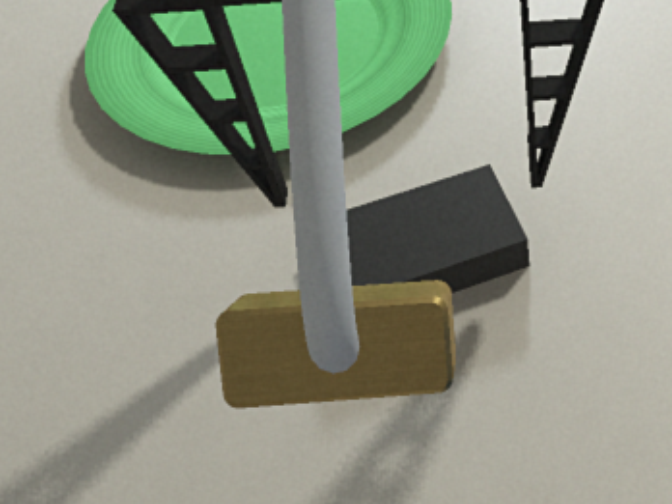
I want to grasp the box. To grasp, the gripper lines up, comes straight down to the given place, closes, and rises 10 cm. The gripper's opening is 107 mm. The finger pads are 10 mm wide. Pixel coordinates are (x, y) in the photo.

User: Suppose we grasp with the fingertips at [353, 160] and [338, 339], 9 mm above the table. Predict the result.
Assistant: It's held firmly, and lifts cleanly.
